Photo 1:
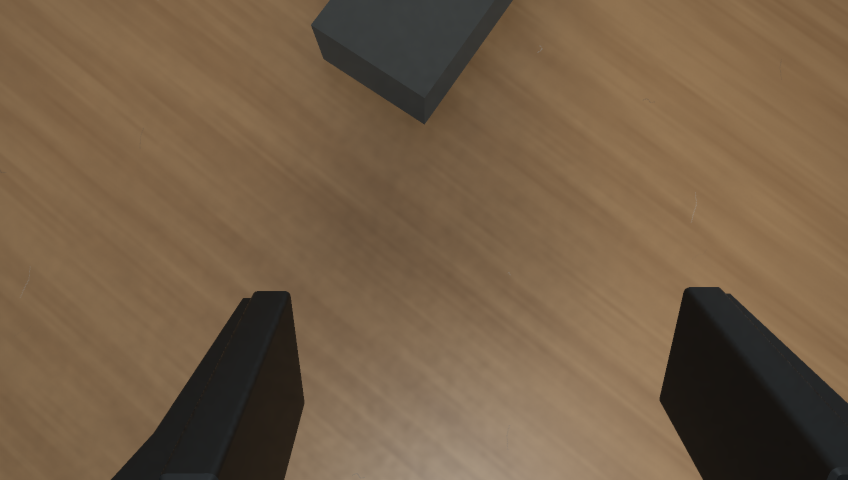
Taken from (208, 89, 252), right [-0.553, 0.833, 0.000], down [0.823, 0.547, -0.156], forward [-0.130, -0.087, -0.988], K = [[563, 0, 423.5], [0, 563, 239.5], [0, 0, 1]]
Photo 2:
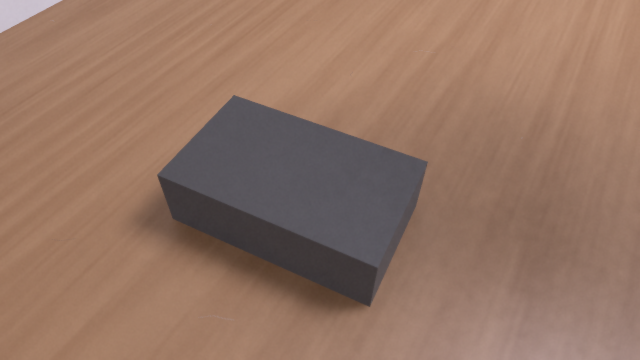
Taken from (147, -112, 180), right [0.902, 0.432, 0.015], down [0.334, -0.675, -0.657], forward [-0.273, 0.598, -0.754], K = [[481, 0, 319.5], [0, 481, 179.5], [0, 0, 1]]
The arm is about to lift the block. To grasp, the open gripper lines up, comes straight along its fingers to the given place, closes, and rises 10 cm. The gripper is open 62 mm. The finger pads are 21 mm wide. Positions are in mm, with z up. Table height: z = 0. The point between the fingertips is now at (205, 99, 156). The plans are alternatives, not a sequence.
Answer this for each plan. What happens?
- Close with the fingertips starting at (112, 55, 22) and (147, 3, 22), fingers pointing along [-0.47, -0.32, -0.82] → It slips out as the fingers close.
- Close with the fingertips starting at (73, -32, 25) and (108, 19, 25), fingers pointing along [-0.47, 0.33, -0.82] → A finger hits the block on the way in.
